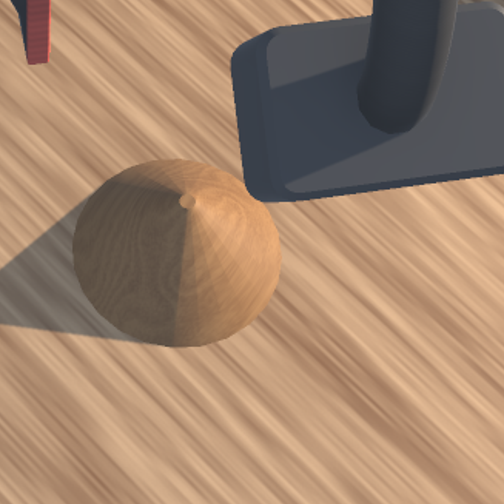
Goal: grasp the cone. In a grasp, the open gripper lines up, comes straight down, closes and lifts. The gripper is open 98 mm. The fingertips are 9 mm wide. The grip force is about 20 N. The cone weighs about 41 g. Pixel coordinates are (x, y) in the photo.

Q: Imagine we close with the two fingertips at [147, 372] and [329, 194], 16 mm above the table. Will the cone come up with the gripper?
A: No.
